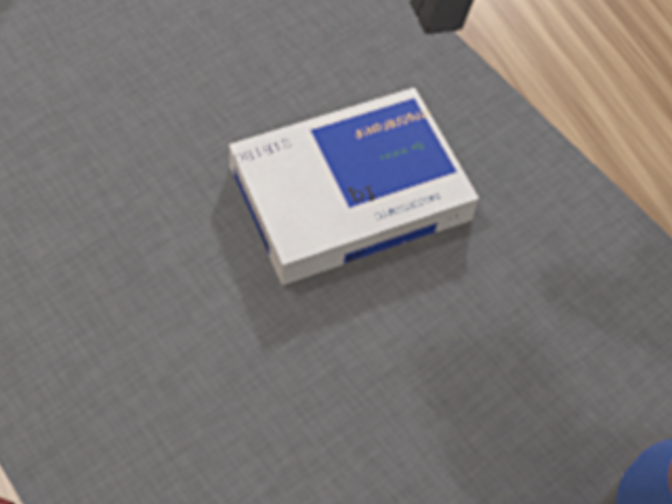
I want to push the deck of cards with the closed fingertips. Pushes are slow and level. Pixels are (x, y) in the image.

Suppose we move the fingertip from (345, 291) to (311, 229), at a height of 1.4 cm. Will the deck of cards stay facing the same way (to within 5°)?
No.
